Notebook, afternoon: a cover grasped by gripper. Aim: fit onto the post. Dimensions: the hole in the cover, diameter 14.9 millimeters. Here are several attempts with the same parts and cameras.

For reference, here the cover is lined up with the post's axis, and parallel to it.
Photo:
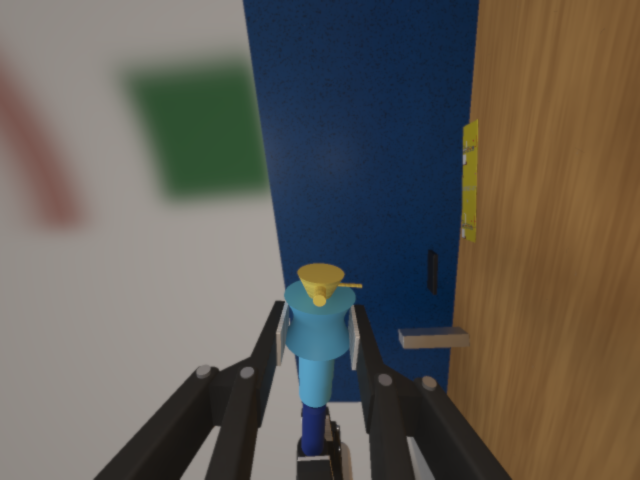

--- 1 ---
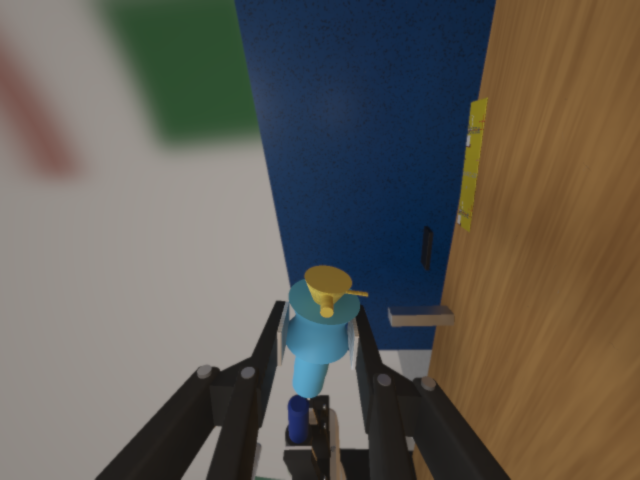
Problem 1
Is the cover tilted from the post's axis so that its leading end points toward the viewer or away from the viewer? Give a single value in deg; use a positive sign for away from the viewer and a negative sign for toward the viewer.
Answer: -3

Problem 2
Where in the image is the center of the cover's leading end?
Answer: [307, 382]

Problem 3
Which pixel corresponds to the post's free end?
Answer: [298, 403]

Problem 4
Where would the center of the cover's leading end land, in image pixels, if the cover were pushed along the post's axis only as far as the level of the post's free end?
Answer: [307, 404]

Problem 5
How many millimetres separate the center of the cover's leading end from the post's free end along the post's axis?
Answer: 24.4 mm

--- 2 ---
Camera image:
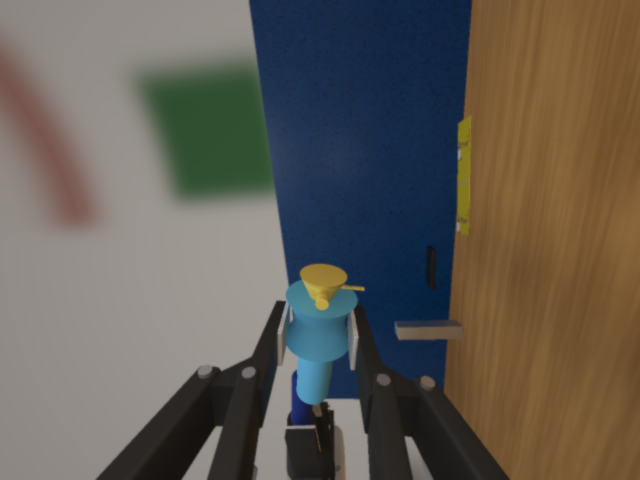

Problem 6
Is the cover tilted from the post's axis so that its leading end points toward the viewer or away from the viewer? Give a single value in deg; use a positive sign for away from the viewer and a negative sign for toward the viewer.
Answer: +3

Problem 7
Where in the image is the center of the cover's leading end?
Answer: [312, 389]

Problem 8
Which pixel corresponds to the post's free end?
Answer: [302, 374]

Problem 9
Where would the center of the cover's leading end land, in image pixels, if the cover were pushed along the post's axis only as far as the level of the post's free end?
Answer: [312, 390]

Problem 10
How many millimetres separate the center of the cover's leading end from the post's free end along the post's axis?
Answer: 0.7 mm

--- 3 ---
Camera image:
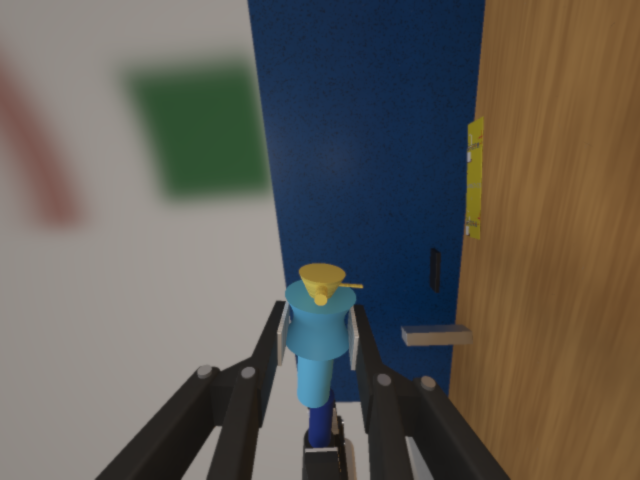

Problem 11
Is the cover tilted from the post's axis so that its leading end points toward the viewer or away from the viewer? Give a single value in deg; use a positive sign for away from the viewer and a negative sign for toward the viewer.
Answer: 0

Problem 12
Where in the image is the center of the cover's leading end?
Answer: [313, 393]

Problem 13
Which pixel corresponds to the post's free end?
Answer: [322, 392]

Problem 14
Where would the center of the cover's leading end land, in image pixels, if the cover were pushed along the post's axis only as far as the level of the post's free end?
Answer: [313, 394]

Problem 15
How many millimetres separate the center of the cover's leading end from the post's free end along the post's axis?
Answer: 0.9 mm

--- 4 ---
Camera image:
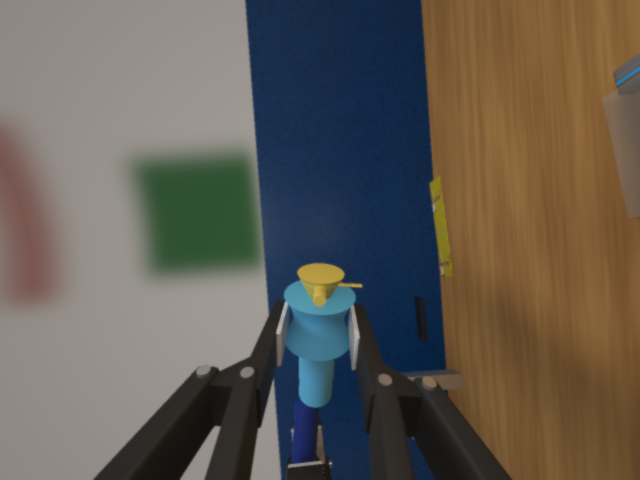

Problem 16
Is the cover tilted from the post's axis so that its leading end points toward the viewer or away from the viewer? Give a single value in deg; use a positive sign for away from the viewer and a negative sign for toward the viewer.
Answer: +17

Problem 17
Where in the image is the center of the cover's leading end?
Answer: [315, 392]

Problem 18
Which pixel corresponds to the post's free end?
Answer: [307, 396]

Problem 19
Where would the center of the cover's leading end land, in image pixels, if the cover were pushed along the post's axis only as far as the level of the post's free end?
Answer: [314, 397]

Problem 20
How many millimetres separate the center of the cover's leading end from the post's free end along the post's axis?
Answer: 2.9 mm

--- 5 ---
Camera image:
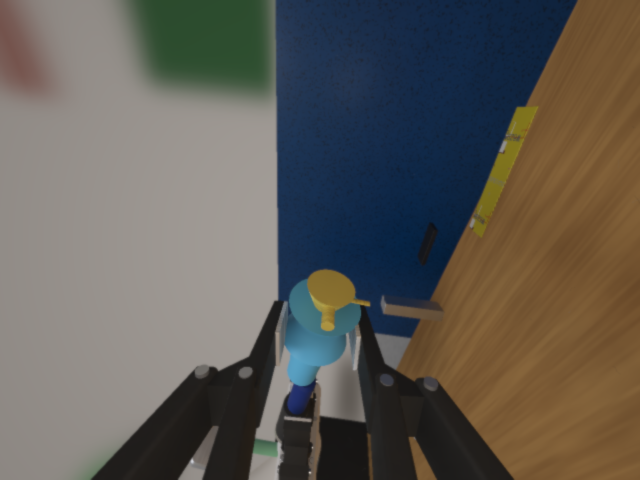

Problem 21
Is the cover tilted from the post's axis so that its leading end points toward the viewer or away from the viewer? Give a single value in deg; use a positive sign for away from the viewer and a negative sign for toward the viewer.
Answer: 0

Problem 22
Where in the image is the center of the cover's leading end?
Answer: [301, 370]

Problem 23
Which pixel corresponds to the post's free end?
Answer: [306, 379]

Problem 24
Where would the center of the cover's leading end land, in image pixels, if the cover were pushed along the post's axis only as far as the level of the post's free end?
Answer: [298, 379]

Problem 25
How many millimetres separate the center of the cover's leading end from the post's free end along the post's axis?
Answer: 11.7 mm

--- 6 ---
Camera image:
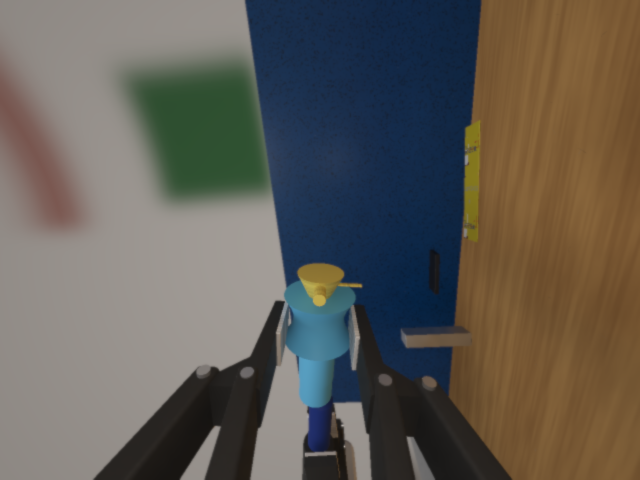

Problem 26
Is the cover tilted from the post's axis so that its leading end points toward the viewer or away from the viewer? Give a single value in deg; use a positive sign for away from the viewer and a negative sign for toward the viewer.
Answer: 0

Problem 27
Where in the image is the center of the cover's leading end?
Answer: [315, 392]

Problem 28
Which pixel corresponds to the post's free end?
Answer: [321, 397]

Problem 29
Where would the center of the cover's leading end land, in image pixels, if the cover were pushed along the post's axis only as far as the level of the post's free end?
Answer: [314, 400]

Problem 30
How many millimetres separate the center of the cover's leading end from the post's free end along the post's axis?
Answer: 6.1 mm

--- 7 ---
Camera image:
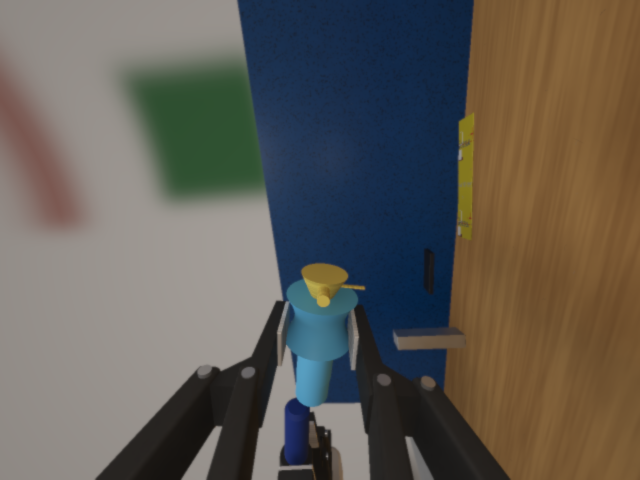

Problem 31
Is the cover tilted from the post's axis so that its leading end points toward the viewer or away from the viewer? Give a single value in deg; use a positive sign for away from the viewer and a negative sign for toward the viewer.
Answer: 0

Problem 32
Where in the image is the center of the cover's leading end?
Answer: [311, 392]

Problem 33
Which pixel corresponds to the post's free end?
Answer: [297, 406]

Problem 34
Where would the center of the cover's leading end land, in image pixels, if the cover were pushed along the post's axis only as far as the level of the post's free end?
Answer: [311, 394]

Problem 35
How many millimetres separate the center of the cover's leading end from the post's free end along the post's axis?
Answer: 1.8 mm
